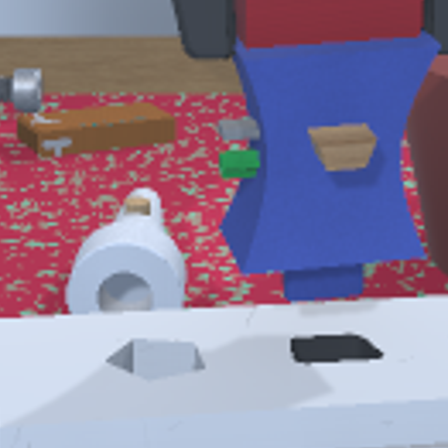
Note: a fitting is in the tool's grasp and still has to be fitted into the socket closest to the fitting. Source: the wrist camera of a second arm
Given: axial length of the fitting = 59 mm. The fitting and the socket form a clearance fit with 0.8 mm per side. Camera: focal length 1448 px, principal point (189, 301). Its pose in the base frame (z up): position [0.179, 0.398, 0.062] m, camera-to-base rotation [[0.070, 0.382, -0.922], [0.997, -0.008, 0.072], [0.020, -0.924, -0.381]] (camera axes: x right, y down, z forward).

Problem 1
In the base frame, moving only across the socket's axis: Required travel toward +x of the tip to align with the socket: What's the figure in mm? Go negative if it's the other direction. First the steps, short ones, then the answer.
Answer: Move to the right ≈ 2.6 mm, along [0.18, 0.98, 0.00]
Move away from the viewer ≈ -8.0 mm, along [-0.98, 0.18, 0.00]
x: 2.6 × 0.18 + -8.0 × -0.98 = 8.3 mm
Answer: 8.3

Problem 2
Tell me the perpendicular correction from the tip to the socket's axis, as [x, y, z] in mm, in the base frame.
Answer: [8.4, 1.1, 0.0]

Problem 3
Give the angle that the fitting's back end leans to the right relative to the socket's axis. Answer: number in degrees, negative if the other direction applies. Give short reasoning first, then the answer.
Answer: Tip at (319, 287)
30 mm back along its center line: (325, 100)
If it were straight, that would be at (330, 94)
The difference has a component of 4.8 px to the left
At about 7.01 px/mm, that's 4.8 / 7.01 = 0.7 mm
Its back end leans asin(0.7 / 30) = 1° that way, so its tip points to the right
Answer: -1

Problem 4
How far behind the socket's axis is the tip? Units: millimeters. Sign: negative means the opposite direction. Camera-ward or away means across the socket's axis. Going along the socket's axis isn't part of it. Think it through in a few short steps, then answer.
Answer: Tip at (319, 287), socket at (333, 348)
Gap along the axis ≈ 6.3 mm
Pushed straight in, it lands at (316, 325)
Its miss has a component of 21.3 px away from the viewer
Scale that way ≈ 2.65 px/mm
Offset = 21.3 / 2.65 = 8.0 mm
Answer: 8.0

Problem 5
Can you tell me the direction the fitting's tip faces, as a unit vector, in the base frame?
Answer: [-0.10, 0.04, -0.99]

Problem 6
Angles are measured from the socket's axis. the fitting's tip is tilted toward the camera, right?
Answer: no

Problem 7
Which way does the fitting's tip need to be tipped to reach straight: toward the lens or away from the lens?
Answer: Toward the lens, by 6°.
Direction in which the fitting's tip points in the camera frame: [0.01, 0.88, 0.47]
